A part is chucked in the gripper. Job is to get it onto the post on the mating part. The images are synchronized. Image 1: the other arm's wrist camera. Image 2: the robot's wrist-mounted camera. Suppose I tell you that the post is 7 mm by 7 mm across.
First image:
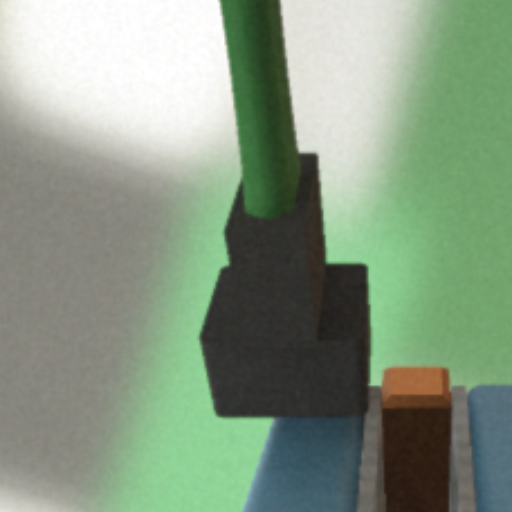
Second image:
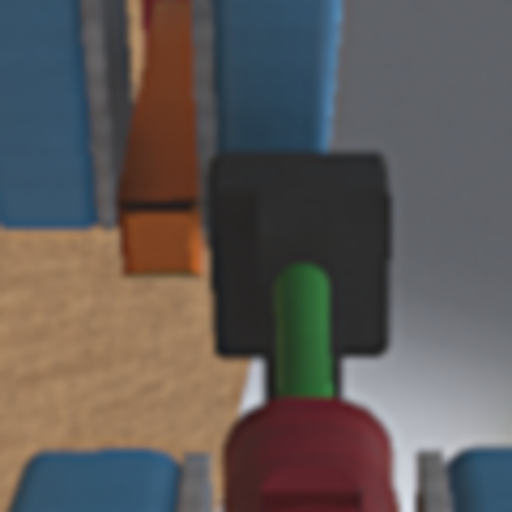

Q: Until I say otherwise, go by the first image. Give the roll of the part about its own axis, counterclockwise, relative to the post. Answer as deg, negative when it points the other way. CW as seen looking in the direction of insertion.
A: 0
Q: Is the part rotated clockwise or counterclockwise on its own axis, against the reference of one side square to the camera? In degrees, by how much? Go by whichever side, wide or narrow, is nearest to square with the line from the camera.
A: clockwise, 9°
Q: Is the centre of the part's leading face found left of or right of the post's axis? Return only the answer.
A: left
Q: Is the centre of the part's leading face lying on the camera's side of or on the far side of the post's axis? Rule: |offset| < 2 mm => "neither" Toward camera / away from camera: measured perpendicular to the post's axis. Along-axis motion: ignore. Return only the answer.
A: neither
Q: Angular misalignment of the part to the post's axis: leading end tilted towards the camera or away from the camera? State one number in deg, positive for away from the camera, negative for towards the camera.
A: 1
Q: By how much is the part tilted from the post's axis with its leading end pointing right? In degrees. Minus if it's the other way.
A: 1
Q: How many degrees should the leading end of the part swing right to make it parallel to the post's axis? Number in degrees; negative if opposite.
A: -1
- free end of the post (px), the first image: (416, 380)
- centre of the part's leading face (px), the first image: (297, 376)
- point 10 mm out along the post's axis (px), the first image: (416, 289)
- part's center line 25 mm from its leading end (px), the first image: (264, 107)
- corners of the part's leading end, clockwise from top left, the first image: (234, 338), (372, 336), (368, 418), (213, 420)
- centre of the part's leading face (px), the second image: (298, 234)
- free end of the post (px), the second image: (159, 243)
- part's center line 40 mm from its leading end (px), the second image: (308, 488)
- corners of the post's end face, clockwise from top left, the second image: (126, 214), (188, 213), (192, 271), (131, 272)
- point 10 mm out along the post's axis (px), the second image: (152, 297)
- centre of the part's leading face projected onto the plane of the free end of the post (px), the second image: (298, 227)
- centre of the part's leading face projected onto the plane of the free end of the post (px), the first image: (298, 388)
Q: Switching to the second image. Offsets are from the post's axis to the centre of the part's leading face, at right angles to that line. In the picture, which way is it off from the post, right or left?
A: right
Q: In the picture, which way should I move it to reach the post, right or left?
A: left
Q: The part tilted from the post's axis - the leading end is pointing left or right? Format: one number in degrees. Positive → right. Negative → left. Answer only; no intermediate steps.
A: 0
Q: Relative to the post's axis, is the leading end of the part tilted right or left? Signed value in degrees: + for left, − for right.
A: 0
